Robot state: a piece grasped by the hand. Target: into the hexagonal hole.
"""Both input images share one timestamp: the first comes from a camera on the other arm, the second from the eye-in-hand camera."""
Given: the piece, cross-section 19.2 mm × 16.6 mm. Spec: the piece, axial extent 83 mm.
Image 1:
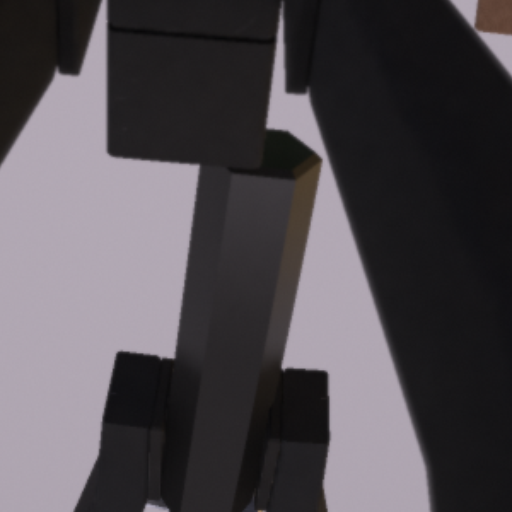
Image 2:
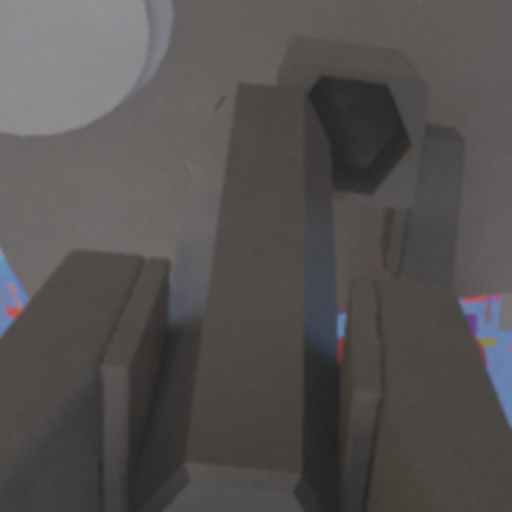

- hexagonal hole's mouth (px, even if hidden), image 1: (188, 120)
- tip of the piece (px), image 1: (263, 146)
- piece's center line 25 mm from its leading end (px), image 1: (242, 277)
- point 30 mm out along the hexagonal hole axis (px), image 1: (180, 250)
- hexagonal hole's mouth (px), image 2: (347, 135)
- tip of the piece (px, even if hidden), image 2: (265, 134)
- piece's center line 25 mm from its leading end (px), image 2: (259, 215)
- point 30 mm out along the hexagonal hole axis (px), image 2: (352, 175)
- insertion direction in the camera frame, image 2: [0.07, -0.39, 0.92]
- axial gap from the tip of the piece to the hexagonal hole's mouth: 3.5 mm
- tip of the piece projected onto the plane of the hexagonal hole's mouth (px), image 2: (266, 130)
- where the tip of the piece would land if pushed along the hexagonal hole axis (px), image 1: (265, 129)

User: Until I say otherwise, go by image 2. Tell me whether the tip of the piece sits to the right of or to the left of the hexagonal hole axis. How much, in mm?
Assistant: 12.1 mm left

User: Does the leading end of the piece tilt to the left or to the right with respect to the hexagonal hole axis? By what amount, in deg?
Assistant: 1° left

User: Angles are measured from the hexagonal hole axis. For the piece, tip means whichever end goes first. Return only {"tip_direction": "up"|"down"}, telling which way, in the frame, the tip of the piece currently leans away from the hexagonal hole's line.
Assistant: {"tip_direction": "up"}

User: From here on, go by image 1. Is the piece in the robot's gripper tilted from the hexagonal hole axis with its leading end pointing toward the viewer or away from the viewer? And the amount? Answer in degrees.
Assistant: 15° away

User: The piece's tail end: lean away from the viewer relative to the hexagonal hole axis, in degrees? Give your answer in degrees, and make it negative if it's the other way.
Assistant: -15
